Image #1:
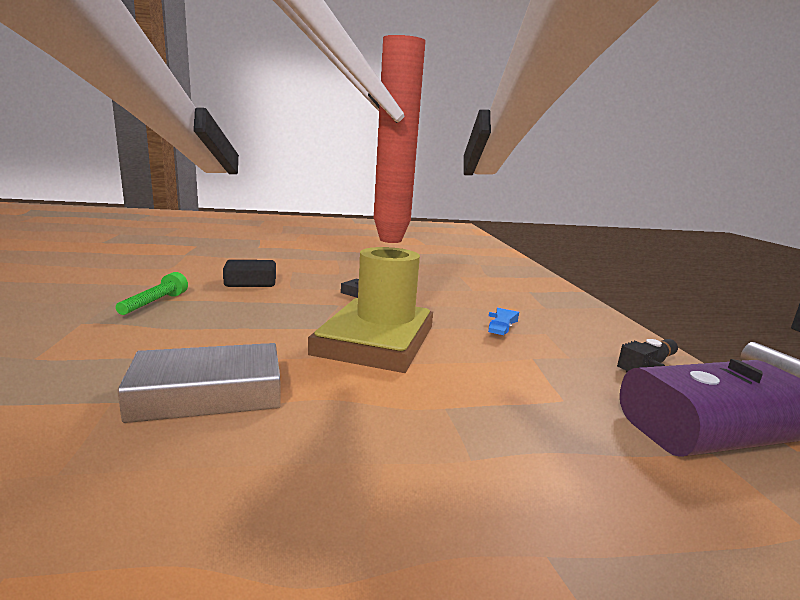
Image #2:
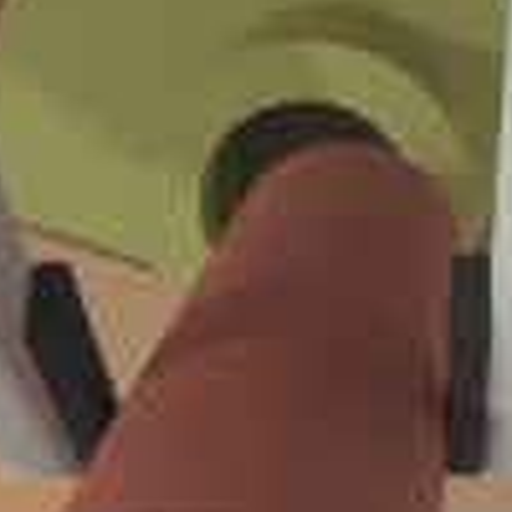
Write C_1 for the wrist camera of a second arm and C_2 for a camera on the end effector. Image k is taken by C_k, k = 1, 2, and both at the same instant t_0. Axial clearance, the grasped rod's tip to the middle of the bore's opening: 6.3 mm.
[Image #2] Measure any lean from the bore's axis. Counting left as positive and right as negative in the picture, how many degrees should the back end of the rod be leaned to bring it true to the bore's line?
-2°
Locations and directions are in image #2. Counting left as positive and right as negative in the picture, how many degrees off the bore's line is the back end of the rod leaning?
2°
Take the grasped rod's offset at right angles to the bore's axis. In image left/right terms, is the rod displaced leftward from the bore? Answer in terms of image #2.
No
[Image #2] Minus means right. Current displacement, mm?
-5.4 mm
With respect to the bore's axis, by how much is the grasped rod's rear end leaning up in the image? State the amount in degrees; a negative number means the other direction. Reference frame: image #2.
0
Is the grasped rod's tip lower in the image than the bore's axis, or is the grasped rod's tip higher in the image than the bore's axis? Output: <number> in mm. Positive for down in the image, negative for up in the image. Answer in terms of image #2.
+0.5
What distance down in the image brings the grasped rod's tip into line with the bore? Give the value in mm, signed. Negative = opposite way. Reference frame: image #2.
-0.5
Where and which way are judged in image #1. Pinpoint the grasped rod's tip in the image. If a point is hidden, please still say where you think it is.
(390, 240)
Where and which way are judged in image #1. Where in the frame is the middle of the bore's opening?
(389, 253)
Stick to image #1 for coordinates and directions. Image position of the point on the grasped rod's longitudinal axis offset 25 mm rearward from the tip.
(393, 195)
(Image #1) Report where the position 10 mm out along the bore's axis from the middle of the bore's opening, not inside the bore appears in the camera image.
(391, 235)
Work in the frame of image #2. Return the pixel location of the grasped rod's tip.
(357, 221)
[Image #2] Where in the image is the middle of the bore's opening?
(304, 203)
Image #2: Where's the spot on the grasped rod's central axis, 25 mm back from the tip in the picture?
(334, 290)
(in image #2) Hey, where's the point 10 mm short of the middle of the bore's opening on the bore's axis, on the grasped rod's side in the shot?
(298, 226)
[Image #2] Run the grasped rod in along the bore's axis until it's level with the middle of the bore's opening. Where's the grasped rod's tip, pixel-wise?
(359, 207)
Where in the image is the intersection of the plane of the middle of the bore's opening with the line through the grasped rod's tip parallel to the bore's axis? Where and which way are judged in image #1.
(390, 251)
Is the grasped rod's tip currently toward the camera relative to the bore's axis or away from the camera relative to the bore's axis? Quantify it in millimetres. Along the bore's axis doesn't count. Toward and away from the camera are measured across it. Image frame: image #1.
5.4 mm away
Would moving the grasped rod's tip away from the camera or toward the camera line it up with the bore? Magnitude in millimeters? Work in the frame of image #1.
5.4 mm toward
